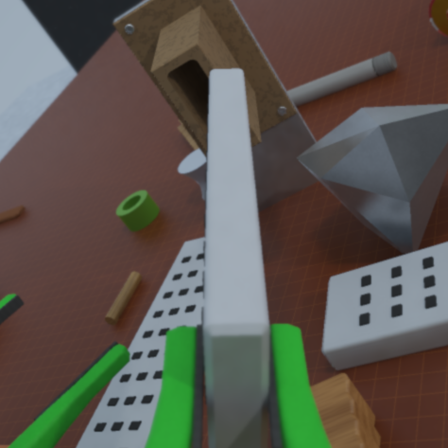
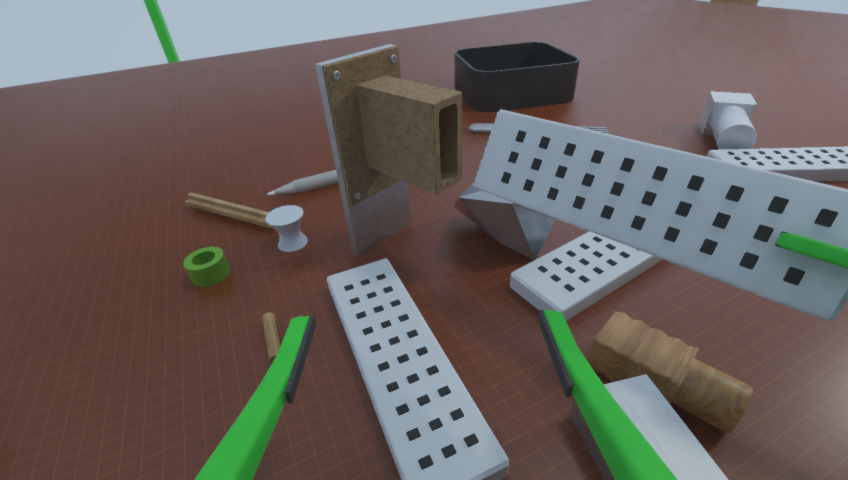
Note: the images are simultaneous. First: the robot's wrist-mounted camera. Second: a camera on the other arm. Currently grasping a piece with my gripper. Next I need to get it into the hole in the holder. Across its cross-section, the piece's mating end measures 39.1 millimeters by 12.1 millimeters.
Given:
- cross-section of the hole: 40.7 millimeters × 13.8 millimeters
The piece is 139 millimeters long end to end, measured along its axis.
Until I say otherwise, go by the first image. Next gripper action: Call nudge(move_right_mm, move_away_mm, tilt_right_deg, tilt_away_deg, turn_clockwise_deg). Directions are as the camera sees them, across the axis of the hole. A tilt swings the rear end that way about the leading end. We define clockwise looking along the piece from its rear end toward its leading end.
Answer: nudge(-7.6, 4.0, 0, 0, -30)
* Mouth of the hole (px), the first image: (207, 108)
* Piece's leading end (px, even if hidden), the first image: (227, 118)
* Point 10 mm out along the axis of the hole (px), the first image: (207, 118)
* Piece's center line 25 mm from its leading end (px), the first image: (228, 148)
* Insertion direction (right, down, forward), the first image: [-0.02, -0.51, 0.86]
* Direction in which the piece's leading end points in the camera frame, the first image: [-0.02, -0.51, 0.86]
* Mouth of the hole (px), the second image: (448, 145)
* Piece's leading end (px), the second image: (489, 150)
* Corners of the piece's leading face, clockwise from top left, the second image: (497, 111), (506, 116), (482, 186), (473, 184)
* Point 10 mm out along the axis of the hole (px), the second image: (464, 150)
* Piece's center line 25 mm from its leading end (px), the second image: (534, 164)
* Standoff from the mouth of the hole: 0.0194 m
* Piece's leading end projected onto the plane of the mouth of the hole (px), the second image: (459, 141)
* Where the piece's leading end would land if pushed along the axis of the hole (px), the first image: (226, 98)
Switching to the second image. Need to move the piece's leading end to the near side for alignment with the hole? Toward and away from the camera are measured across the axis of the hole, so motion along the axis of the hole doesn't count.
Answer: Yes
